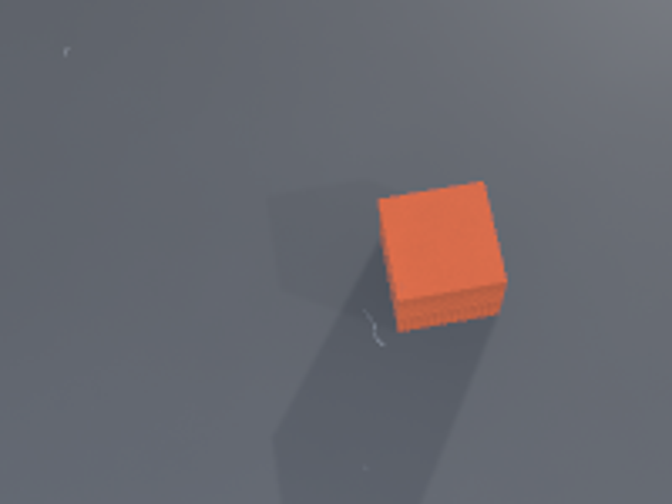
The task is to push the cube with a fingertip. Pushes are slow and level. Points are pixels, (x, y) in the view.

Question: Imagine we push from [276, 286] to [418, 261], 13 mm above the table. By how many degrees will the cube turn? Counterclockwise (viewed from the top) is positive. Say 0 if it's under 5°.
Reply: 0

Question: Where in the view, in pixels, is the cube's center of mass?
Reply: [440, 258]
